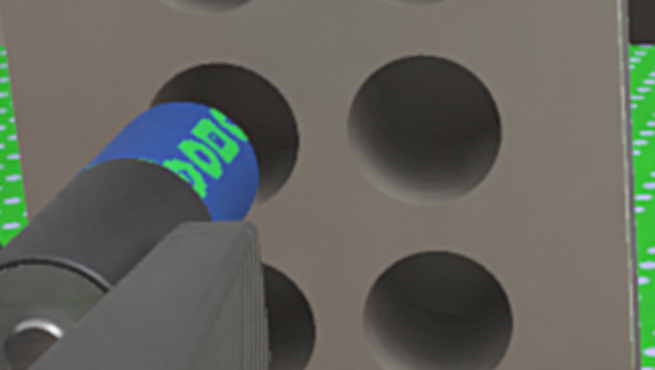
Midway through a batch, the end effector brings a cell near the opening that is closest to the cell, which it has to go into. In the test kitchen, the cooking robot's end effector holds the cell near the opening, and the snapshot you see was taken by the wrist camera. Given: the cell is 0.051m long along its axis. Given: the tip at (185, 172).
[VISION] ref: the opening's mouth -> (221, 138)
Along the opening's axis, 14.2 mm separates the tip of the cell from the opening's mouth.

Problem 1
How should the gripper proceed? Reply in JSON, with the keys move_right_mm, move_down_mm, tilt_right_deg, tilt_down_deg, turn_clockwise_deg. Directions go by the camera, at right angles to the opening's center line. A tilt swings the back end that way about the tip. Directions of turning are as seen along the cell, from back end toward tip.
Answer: {"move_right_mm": 0.8, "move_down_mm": 0.1, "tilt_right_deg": 0, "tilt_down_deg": 0, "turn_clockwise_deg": 0}
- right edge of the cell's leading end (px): (258, 172)
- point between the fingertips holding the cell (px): (97, 294)
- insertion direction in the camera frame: [-0.02, -0.27, 0.96]
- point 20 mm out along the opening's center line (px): (181, 189)
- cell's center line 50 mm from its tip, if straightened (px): (42, 349)
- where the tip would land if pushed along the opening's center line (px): (214, 137)
